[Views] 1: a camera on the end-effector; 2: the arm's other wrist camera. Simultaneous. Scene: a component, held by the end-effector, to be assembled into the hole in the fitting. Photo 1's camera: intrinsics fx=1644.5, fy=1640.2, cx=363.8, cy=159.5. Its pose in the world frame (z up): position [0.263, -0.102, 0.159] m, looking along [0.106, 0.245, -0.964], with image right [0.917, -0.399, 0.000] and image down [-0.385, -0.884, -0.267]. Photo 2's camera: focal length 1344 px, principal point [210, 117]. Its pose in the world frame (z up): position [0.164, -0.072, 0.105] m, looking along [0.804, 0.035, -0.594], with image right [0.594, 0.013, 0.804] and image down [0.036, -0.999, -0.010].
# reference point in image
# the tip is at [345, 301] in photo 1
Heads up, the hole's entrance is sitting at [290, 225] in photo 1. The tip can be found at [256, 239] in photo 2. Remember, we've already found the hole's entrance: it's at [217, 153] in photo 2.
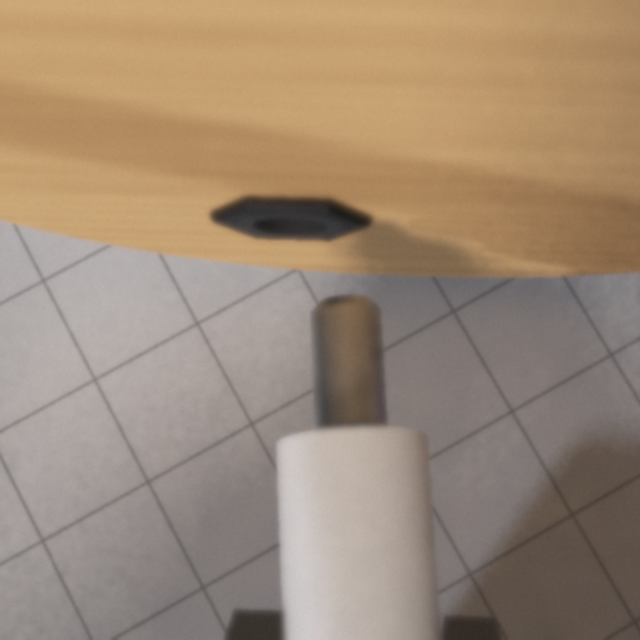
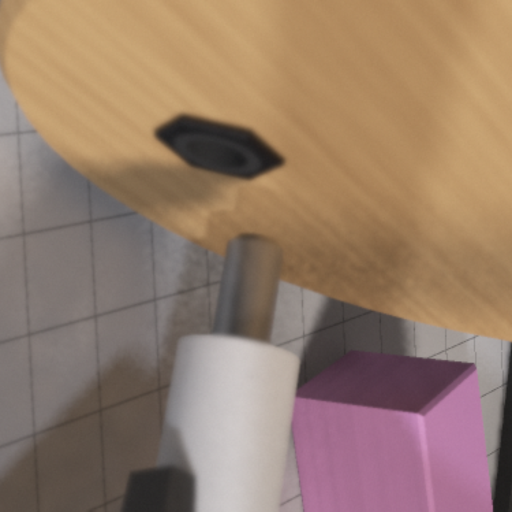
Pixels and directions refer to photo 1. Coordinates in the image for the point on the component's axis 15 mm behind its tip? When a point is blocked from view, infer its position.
[354, 493]

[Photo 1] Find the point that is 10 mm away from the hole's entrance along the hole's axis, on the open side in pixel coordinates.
[285, 346]

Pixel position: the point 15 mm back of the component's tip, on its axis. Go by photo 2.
[232, 393]

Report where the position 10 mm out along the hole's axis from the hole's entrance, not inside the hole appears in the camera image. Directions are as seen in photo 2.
[189, 248]

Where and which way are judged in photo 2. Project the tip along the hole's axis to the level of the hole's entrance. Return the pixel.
[274, 175]

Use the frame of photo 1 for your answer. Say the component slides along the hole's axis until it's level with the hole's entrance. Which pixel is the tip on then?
[347, 216]

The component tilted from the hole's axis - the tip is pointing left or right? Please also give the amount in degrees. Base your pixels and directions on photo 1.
5 degrees left

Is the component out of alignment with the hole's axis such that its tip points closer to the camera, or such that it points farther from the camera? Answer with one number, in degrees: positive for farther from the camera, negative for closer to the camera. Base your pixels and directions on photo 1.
4

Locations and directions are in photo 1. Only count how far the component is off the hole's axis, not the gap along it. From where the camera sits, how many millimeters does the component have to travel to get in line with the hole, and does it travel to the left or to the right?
5 mm, to the left

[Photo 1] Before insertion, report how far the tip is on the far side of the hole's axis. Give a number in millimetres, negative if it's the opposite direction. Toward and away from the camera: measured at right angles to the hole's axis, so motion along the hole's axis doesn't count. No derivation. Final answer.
-4

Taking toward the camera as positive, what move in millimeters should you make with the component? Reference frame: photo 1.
-4 mm
